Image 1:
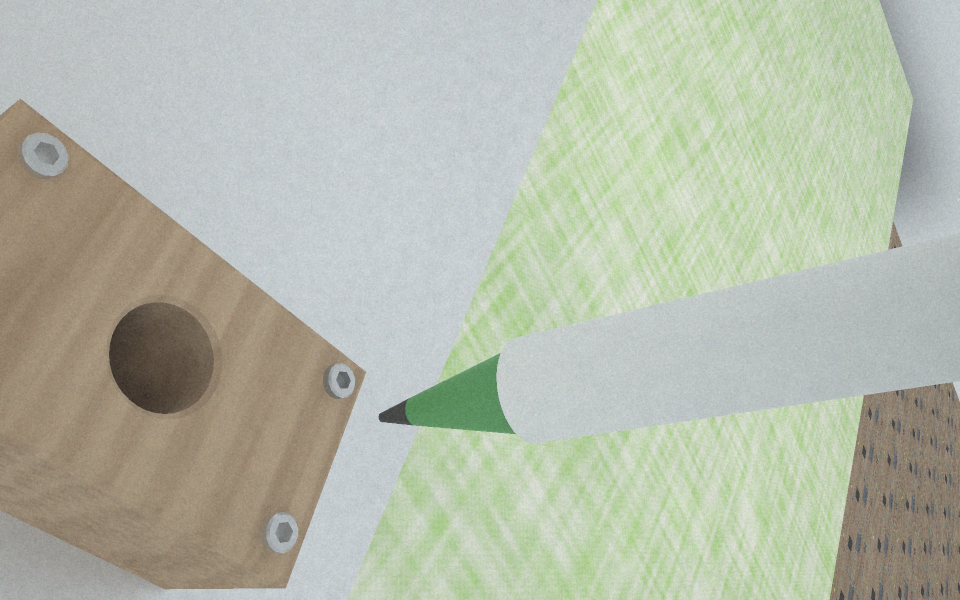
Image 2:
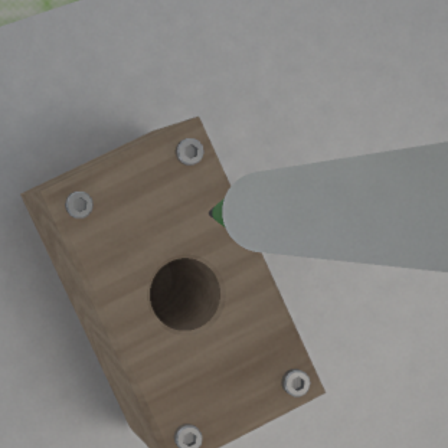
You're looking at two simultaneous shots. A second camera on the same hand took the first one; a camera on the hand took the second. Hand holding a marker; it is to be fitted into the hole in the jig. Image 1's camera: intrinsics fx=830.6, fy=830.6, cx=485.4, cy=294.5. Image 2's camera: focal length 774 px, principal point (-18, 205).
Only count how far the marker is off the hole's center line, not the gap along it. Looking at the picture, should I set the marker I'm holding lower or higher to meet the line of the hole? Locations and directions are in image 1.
higher
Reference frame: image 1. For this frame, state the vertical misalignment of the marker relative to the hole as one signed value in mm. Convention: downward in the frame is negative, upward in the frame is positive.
-13.6 mm
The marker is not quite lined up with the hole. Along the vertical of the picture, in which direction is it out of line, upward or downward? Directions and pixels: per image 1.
Downward
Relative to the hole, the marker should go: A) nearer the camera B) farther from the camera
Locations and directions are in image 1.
A
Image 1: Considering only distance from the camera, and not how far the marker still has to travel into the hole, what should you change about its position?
Move it closer to the camera
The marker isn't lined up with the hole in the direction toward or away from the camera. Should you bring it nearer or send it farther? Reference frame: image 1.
Nearer
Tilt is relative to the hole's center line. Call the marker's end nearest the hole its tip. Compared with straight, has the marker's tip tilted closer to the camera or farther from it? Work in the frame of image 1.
Closer to the camera.
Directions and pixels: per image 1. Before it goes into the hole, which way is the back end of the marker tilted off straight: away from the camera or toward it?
The back end is tilted 3° away from the camera.
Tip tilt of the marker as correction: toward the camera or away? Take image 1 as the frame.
As correction, the tip should be tilted 3° away from the camera.
